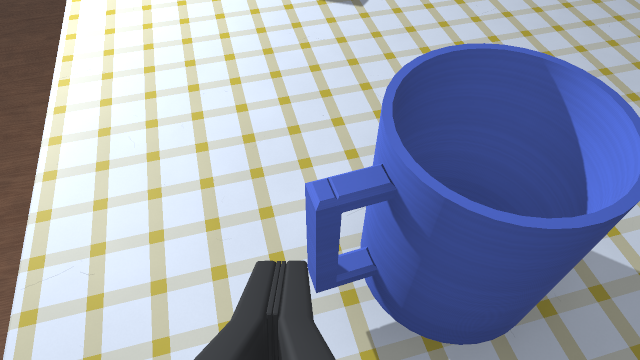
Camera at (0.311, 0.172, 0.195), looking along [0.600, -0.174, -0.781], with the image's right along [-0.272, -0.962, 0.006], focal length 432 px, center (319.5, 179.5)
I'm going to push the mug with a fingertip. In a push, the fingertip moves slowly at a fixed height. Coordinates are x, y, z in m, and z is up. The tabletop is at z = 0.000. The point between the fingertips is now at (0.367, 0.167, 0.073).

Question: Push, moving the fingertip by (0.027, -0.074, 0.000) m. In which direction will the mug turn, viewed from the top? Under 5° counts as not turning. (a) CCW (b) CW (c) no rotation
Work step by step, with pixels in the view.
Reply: The push goes from (282, 292) to (462, 175).
In the view, it goes mostly right.
The center of mass is at (454, 216). Projected to the push's height, it's at (476, 167).
The push's line passes through the center of mass.
Pushing right, through the center of mass, slides it with almost no turn.
Answer: c

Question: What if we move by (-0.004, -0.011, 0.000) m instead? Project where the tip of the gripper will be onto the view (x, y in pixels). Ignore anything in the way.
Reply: (320, 294)

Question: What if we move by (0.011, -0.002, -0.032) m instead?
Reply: (285, 301)

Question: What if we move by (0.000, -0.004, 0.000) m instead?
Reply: (293, 289)
